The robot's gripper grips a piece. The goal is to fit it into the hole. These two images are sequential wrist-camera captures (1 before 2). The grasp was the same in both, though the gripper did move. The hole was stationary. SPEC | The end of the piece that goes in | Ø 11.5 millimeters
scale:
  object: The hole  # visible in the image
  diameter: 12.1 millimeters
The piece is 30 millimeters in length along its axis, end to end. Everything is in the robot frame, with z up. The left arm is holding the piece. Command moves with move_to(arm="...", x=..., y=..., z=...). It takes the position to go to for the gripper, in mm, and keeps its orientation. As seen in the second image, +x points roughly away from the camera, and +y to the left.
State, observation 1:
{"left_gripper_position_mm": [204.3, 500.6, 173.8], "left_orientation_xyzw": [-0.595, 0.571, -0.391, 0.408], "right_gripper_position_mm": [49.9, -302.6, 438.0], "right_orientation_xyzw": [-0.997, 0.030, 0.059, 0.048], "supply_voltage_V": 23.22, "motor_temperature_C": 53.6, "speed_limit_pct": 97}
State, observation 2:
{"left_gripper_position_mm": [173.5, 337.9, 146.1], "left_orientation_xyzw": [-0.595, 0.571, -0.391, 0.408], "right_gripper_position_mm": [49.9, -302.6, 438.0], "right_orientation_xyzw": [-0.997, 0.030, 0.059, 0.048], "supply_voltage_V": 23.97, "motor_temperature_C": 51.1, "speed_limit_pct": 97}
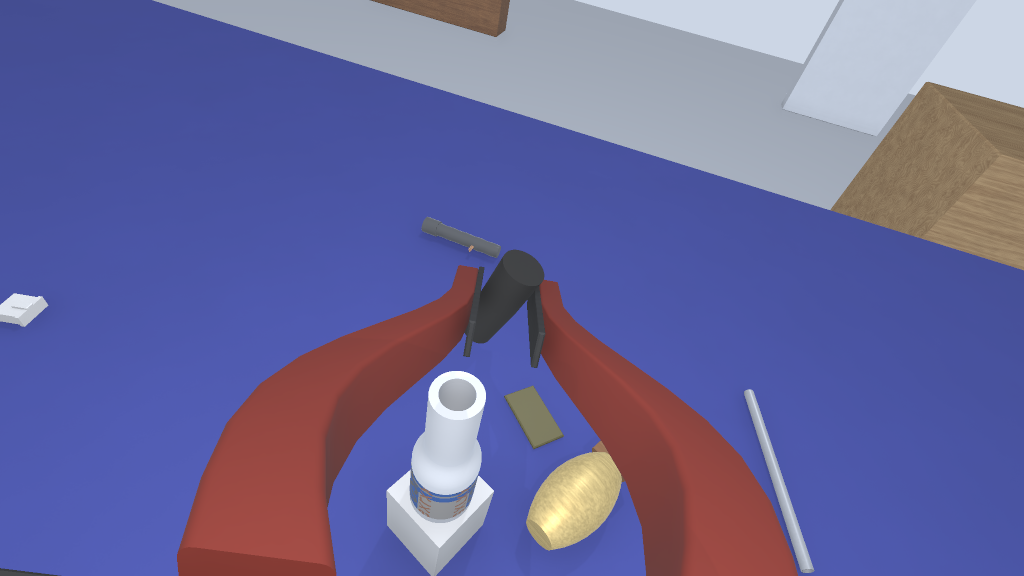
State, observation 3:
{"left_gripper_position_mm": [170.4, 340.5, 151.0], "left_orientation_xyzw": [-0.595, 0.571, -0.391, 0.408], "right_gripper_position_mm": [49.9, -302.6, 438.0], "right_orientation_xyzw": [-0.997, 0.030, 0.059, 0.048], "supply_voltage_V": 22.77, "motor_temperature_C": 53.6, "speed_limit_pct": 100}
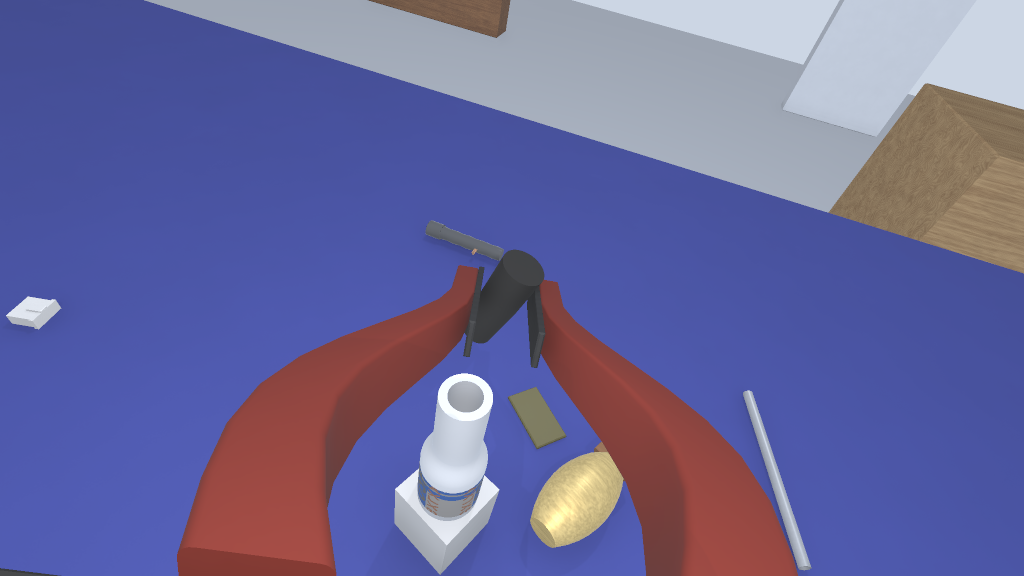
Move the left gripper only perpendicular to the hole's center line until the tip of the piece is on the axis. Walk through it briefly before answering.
Now at [170.4, 340.5, 151.0]
Move by [-5.5, -0.3, 0.0]
x: 170.4 - 5.5 = 164.9
y: 340.5 - 0.3 = 340.2
z: 151.0 + 0.0 = 151.0
Final answer: move_to(arm="left", x=164.9, y=340.2, z=151.0)
